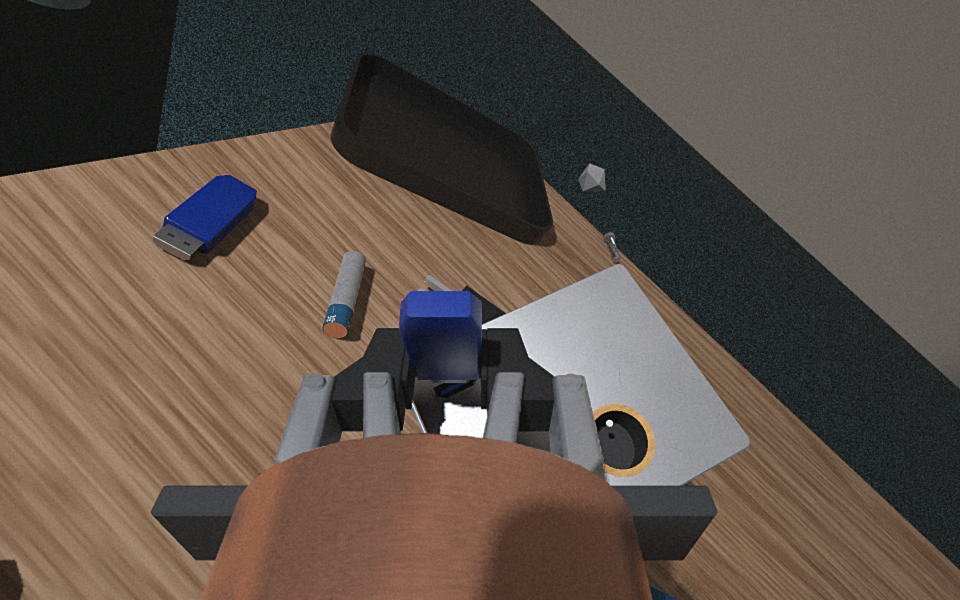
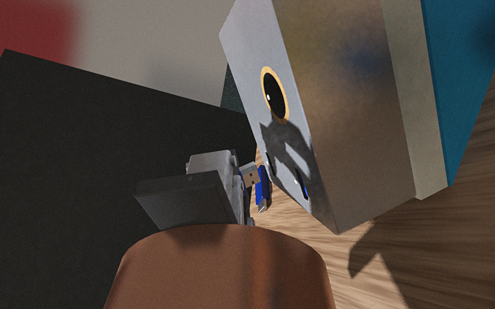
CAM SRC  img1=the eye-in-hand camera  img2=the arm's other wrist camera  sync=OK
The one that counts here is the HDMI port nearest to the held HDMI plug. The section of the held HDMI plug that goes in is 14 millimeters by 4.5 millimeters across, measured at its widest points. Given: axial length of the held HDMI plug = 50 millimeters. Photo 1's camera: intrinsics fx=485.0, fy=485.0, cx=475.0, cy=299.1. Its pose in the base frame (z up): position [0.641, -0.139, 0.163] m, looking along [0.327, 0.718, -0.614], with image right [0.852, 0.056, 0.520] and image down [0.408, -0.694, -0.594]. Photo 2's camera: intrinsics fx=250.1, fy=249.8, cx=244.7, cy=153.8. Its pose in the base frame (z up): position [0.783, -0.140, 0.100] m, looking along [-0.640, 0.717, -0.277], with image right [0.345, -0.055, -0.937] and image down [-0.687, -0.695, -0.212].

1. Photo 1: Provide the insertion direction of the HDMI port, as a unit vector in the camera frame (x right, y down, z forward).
[0.00, 0.45, 0.89]
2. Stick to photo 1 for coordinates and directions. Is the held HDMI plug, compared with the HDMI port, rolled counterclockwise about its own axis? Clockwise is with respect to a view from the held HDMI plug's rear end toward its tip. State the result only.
no
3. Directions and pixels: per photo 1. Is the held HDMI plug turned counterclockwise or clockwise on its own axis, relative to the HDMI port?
clockwise
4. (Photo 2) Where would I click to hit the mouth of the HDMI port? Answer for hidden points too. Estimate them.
(270, 164)
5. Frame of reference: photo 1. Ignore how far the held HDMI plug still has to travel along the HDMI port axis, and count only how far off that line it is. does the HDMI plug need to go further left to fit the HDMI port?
no
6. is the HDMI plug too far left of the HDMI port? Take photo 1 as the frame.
yes
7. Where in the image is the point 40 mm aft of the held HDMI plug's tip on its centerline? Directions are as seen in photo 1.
(441, 322)
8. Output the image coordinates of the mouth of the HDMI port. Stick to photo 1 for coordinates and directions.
(456, 384)
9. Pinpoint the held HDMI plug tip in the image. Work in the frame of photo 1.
(450, 376)
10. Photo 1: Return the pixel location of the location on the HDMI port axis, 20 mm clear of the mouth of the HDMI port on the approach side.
(454, 364)
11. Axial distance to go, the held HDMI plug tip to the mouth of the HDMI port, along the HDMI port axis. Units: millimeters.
8.4 mm
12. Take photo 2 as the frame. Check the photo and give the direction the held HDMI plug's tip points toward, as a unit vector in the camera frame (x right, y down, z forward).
[0.91, -0.38, 0.16]
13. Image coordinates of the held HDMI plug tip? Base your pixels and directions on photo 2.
(257, 172)
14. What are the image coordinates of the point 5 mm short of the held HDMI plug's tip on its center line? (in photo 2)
(249, 176)
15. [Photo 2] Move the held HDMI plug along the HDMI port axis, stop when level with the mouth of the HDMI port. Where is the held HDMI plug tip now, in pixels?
(271, 166)
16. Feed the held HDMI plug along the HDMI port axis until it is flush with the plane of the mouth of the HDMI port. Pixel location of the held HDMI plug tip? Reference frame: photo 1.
(451, 384)
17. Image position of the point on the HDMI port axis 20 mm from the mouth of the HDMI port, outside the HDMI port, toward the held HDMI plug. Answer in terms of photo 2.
(237, 179)
